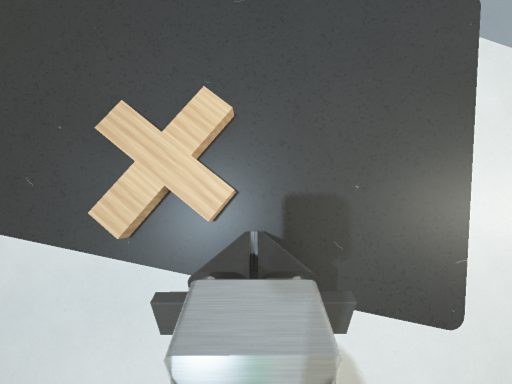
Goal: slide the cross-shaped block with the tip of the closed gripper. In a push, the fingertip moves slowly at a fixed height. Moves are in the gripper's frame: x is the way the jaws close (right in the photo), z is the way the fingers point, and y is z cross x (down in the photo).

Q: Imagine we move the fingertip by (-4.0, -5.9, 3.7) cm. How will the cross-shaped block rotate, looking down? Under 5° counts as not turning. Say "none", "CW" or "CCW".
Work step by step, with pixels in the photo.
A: The push goes from (254, 238) to (200, 143).
In the photo, it goes mostly up.
The center of mass is at (166, 160).
The push's line passes right of the center of mass.
Pushing up, right of the center of mass, turns it counterclockwise.
Answer: CCW
